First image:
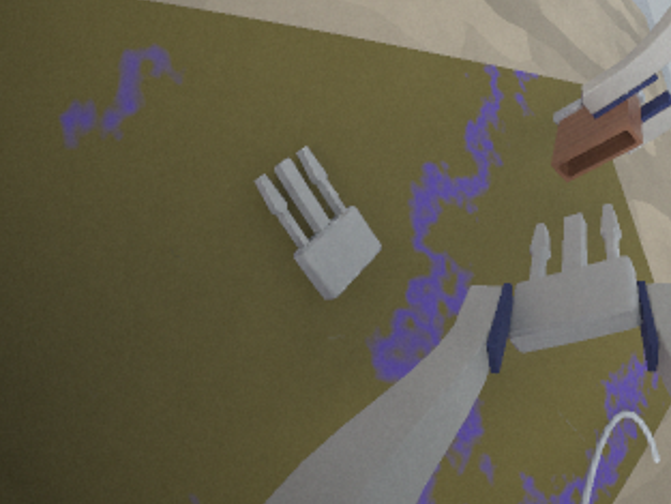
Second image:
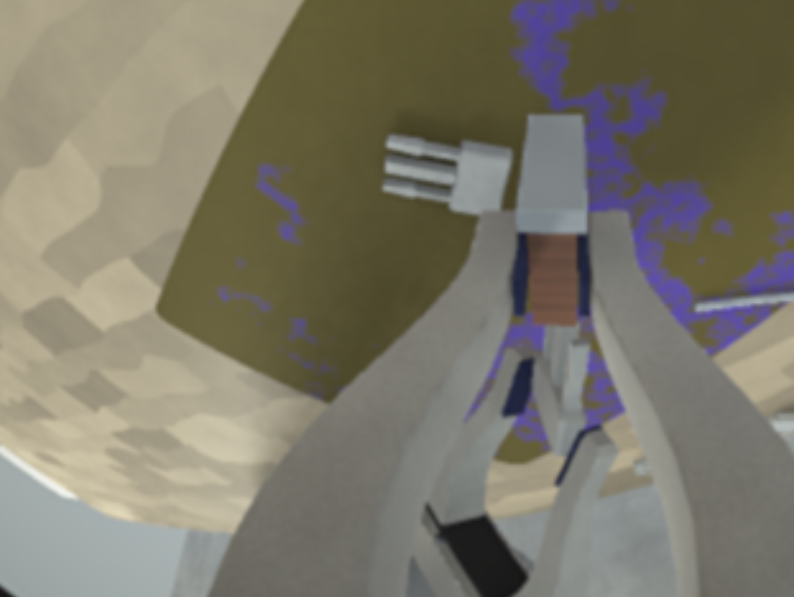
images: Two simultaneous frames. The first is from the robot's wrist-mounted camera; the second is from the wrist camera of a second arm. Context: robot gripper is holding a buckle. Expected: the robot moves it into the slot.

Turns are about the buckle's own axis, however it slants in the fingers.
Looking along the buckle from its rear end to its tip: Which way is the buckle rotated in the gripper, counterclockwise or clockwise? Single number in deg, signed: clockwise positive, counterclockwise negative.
-18
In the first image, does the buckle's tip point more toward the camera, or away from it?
away
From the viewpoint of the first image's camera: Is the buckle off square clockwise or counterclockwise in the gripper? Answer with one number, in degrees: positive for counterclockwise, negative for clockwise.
18
